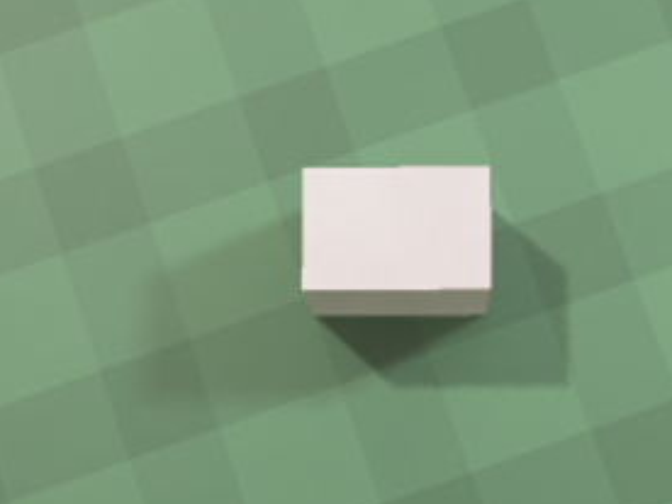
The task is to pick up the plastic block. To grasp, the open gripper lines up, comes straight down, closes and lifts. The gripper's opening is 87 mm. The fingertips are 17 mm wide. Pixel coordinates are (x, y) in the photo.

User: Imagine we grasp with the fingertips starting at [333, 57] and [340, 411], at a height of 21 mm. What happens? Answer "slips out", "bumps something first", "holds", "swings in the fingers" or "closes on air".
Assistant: holds
